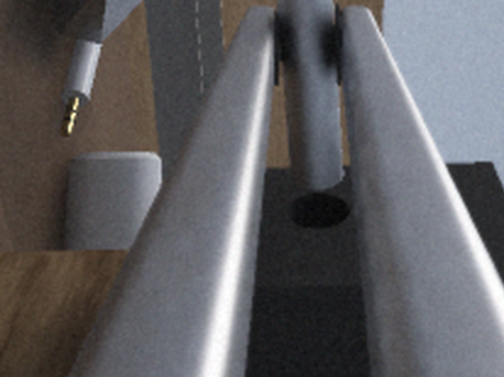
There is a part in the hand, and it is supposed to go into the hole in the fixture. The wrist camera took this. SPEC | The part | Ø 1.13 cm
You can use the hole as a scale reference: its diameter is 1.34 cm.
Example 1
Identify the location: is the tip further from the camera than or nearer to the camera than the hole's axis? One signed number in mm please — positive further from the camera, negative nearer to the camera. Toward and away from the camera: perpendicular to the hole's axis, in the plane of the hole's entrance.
+0.7
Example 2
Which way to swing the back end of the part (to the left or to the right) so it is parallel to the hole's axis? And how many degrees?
Right, 2°
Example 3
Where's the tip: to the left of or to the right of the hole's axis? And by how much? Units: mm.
Left, 0.1 mm
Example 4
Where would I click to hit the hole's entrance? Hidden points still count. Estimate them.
(318, 210)
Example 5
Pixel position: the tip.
(317, 175)
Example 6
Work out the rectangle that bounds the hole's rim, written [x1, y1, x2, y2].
[287, 193, 349, 228]
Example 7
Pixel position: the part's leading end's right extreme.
(343, 174)
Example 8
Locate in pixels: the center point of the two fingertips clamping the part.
(307, 31)
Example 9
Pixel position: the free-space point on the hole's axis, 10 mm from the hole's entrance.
(317, 168)
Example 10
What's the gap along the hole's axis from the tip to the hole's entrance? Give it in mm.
8.0 mm
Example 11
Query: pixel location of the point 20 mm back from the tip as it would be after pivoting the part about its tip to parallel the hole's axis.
(314, 89)
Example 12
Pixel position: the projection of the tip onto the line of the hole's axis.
(317, 177)
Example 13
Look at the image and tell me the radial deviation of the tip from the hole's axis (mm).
0.7 mm
